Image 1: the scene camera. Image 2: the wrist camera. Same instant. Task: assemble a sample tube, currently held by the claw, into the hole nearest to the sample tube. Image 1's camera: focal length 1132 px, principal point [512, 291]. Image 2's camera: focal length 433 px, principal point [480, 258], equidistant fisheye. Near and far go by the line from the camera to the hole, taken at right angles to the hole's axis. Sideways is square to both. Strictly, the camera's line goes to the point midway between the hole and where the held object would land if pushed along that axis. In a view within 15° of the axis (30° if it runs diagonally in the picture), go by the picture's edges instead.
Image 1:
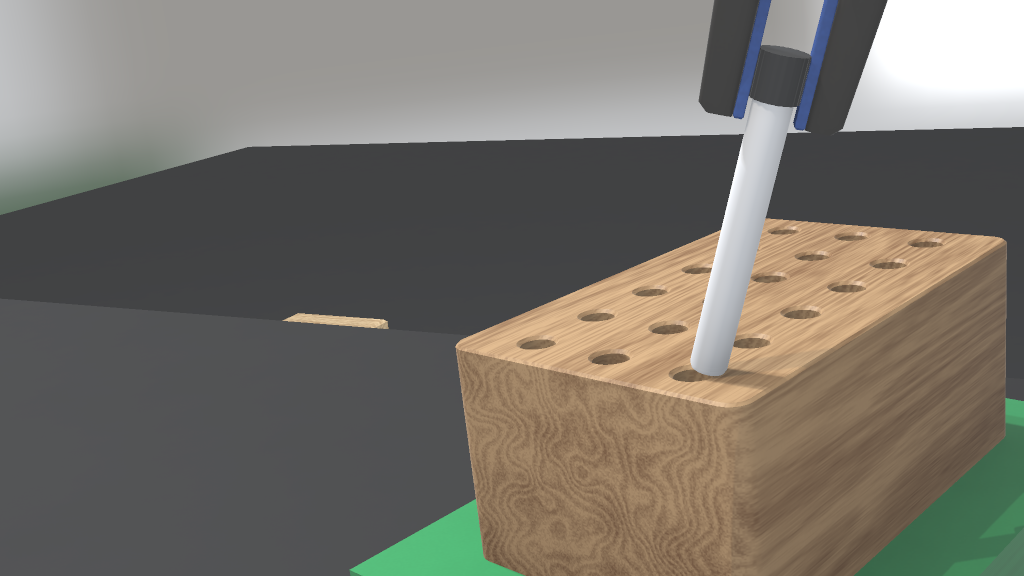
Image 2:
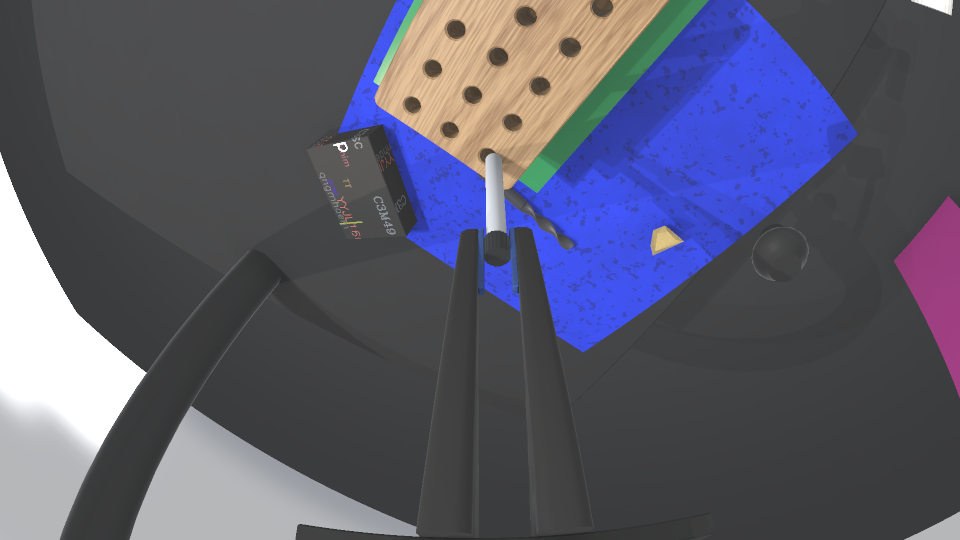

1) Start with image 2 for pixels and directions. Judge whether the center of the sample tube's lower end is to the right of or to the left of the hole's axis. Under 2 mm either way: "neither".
right
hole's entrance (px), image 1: [693, 372]
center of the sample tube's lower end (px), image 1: [707, 367]
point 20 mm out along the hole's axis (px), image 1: [686, 287]
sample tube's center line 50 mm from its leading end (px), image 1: [760, 153]
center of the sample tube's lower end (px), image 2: [493, 159]
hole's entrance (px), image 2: [487, 157]
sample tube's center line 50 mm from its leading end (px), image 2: [496, 221]
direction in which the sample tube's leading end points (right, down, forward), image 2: [0.00, -0.70, 0.71]
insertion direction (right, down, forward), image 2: [0.28, -0.62, 0.73]
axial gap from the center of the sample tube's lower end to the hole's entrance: 1.2 mm
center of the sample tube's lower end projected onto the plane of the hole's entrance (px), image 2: [494, 158]
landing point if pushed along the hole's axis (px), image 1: [708, 372]
